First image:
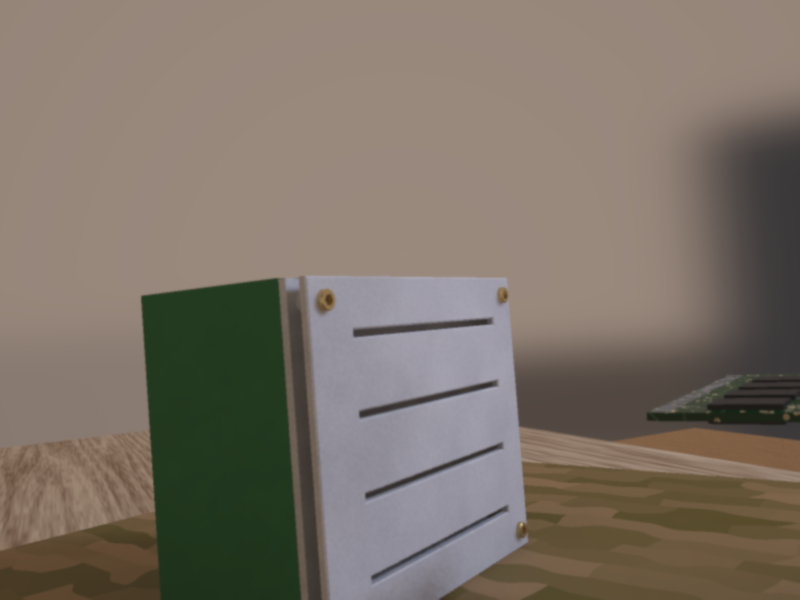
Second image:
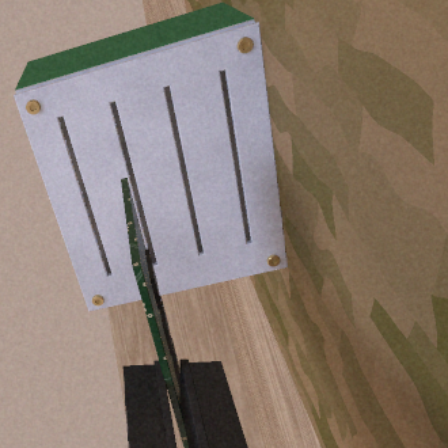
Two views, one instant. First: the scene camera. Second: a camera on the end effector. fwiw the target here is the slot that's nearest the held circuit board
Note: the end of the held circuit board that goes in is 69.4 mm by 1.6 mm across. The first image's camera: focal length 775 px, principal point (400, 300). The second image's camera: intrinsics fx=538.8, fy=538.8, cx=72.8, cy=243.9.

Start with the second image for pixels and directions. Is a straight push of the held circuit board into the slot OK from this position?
Yes. It's lined up and straight, so guide it straight in.
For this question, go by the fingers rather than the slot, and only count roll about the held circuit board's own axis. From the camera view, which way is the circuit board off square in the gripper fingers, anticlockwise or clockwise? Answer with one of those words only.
anticlockwise
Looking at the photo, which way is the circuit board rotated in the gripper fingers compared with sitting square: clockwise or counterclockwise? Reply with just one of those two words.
counterclockwise
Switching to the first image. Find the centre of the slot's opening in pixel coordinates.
(438, 397)
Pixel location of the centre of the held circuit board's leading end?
(693, 394)
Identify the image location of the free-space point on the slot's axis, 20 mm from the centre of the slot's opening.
(505, 396)
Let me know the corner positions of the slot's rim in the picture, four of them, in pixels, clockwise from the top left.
(362, 410), (496, 380), (496, 387), (363, 419)
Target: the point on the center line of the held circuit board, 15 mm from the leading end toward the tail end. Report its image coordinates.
(767, 393)
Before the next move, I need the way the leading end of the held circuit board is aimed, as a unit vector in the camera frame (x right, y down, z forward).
[-0.82, 0.08, 0.56]
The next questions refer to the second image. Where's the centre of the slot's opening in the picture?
(135, 190)
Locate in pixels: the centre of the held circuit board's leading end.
(154, 291)
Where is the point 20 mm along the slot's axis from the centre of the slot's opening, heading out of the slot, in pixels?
(140, 214)
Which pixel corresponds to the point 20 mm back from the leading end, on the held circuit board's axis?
(163, 339)
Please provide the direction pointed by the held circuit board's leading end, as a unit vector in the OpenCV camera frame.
[0.02, -0.50, 0.87]
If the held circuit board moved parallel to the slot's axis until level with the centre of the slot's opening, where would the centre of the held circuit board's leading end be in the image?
(135, 190)
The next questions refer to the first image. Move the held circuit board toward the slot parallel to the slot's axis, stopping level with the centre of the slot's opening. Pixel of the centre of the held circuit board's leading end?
(438, 397)
